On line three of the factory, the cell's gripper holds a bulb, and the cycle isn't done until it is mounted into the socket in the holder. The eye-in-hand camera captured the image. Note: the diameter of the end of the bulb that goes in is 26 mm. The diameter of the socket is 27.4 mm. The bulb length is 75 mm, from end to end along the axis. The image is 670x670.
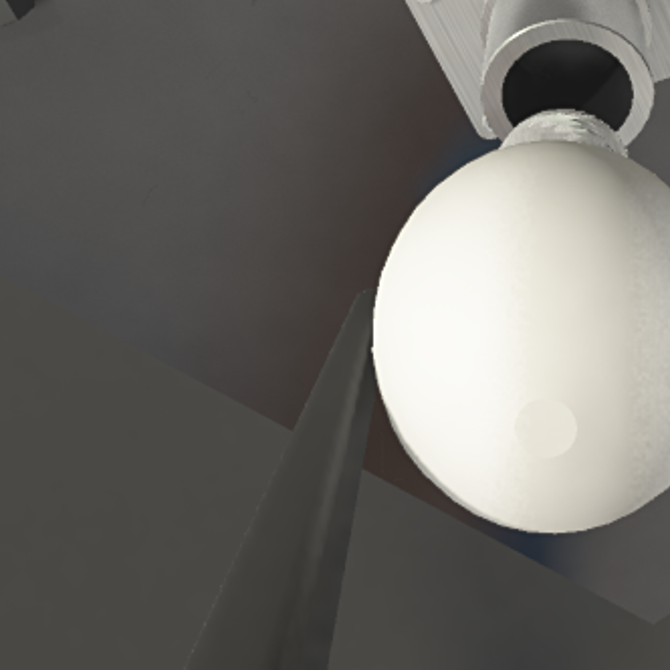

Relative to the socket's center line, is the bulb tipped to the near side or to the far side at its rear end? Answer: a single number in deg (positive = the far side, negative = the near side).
-19.9

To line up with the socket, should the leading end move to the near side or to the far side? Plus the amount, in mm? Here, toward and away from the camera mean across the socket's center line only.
Near side, 0.1 mm

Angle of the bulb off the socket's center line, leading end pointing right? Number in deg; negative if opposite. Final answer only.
+1.4

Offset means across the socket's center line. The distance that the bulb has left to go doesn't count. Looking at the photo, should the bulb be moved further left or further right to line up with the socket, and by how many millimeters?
Further right, 1.1 mm

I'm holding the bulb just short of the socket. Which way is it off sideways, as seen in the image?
Left.
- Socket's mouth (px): [567, 96]
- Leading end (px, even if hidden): [563, 175]
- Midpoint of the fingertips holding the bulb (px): [553, 304]
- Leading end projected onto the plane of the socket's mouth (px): [562, 97]
